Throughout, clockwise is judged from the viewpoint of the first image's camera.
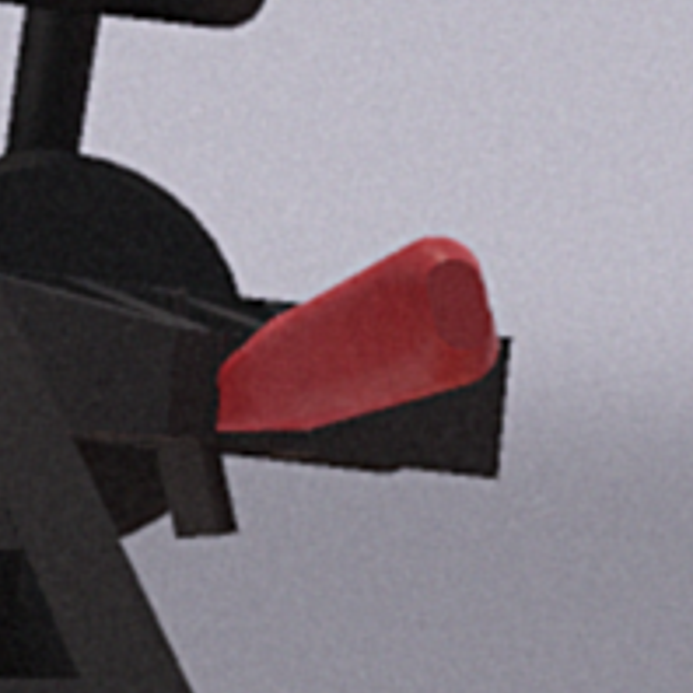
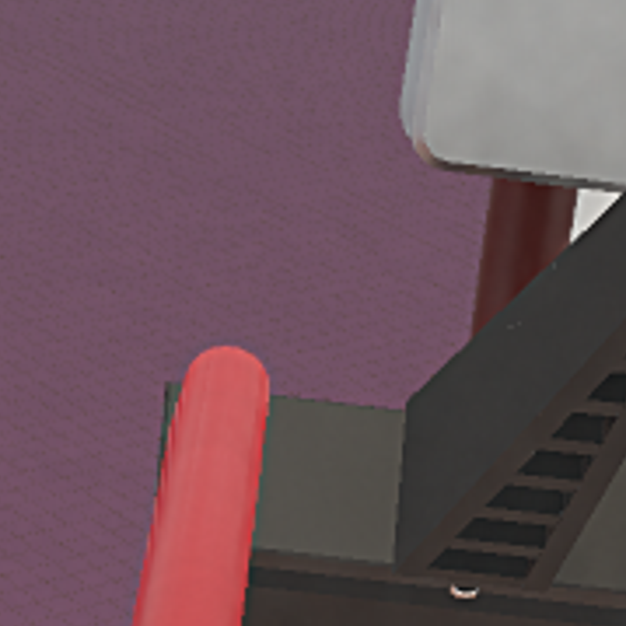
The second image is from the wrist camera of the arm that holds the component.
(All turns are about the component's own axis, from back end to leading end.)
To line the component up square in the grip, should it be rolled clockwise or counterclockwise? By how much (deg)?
Clockwise, 16.7°

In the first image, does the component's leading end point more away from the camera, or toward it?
Toward
